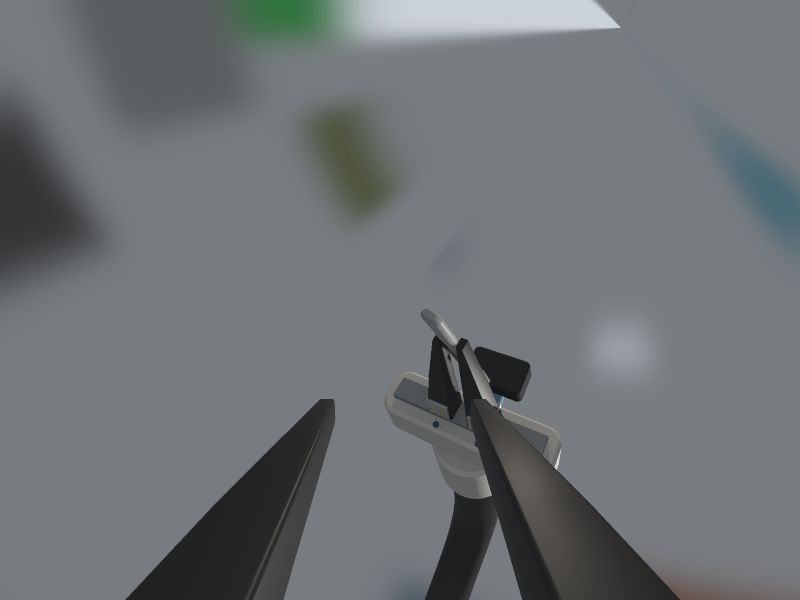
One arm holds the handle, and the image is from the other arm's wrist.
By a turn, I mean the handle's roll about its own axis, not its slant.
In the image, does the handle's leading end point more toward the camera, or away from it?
toward
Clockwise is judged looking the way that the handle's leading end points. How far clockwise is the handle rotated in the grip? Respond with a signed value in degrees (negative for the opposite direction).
-15.0
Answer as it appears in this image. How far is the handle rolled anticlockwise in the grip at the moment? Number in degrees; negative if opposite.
-15.0
